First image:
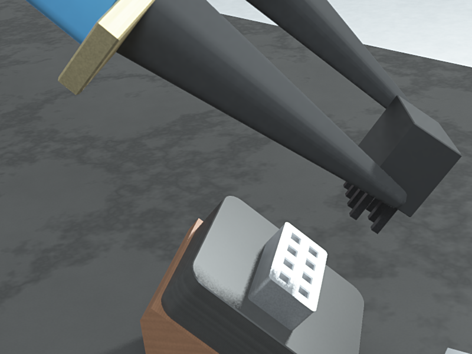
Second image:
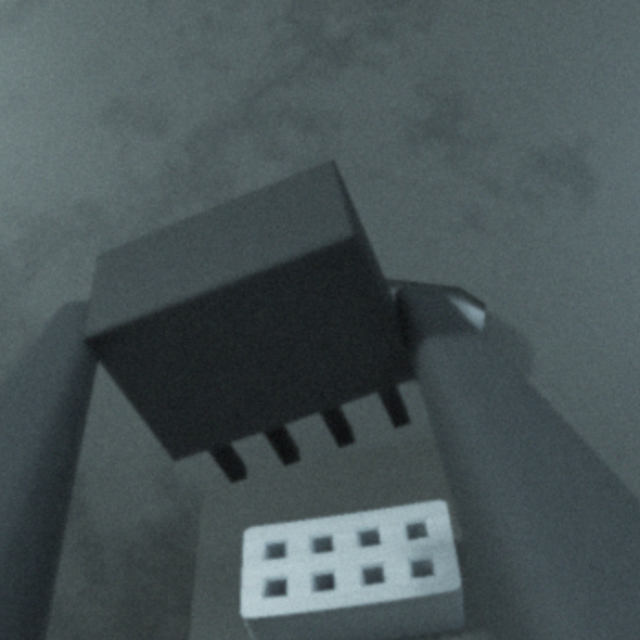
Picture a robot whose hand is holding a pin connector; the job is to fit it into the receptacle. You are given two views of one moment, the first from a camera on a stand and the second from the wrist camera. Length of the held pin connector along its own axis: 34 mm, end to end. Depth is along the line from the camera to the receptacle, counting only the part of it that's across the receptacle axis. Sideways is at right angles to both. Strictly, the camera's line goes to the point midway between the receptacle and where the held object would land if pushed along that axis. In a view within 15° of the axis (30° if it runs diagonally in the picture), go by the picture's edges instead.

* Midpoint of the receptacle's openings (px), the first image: (299, 264)
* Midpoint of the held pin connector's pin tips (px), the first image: (359, 208)
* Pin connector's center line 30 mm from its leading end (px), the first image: (419, 133)
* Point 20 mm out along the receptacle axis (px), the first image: (337, 227)
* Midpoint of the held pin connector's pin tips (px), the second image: (315, 427)
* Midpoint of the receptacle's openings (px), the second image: (347, 558)
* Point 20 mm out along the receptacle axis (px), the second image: (327, 478)
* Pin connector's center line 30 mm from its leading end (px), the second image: (226, 270)
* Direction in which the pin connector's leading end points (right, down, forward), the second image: [0.39, 0.75, 0.53]
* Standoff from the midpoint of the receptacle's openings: 30.4 mm
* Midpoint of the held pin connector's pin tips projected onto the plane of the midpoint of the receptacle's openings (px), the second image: (347, 557)
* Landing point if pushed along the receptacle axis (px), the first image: (300, 264)

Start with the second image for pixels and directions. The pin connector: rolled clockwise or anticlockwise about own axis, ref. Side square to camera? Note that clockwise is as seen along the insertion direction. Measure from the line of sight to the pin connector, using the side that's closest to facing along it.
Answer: Clockwise

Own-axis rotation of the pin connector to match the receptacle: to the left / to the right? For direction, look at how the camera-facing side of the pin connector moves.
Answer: Left

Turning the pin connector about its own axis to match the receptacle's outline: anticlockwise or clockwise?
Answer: Clockwise

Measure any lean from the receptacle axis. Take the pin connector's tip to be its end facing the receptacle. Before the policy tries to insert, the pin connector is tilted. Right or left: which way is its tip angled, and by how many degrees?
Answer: Right, 11 degrees

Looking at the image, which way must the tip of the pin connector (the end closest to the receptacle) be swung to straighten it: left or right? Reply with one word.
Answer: left

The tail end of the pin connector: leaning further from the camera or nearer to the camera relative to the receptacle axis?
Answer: Nearer

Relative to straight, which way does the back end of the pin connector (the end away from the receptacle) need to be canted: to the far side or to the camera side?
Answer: Far side
